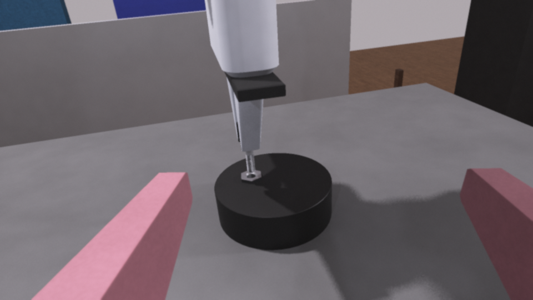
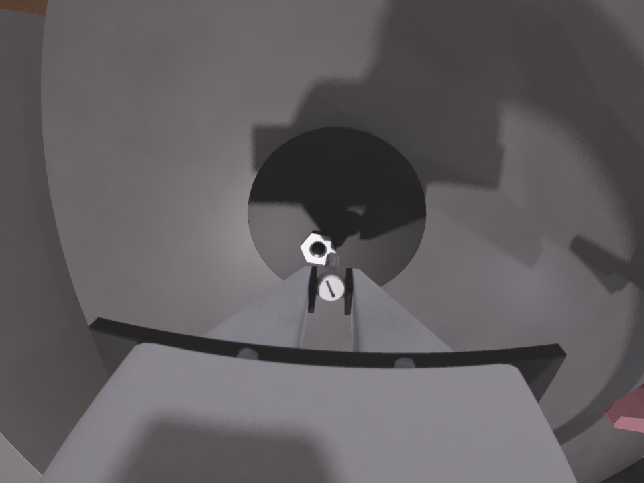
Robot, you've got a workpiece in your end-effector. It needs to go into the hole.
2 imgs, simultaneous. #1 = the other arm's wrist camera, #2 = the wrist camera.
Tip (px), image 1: [251, 170]
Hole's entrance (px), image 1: [251, 175]
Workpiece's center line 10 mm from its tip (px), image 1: [250, 158]
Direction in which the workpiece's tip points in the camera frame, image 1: [0.07, 0.88, 0.46]
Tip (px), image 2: [332, 257]
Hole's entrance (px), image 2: [318, 249]
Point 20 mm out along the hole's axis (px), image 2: [315, 268]
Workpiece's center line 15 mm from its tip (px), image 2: [331, 272]
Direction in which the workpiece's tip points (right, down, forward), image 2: [0.06, -0.38, 0.92]
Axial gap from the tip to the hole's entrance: 7.7 mm
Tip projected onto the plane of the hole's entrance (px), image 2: [332, 250]
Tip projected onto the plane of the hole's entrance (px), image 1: [252, 179]
